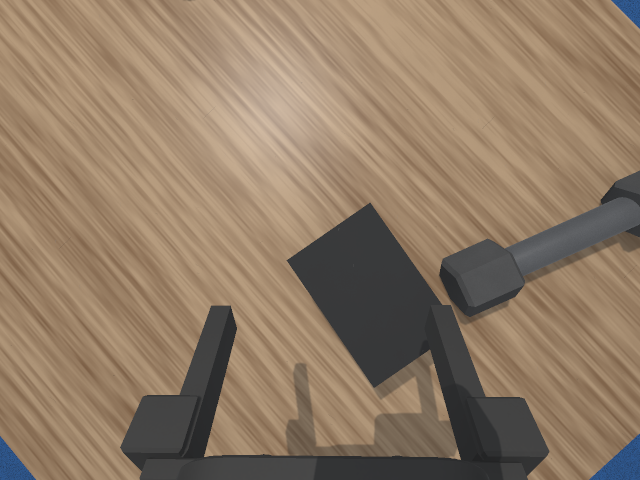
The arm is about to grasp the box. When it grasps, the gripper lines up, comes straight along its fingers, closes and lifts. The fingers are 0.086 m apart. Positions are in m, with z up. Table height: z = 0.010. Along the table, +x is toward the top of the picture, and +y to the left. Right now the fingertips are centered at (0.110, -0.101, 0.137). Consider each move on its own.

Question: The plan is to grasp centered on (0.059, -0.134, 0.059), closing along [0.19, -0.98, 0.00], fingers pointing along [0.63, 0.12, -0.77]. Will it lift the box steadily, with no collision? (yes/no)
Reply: no

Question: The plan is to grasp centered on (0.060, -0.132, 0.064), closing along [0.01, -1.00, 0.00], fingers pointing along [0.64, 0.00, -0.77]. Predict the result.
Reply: It slips out as the fingers close.

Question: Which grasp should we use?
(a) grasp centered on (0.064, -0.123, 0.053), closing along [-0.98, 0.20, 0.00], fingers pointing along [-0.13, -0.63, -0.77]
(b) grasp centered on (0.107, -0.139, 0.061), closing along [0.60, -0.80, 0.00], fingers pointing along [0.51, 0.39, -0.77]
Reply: (b)
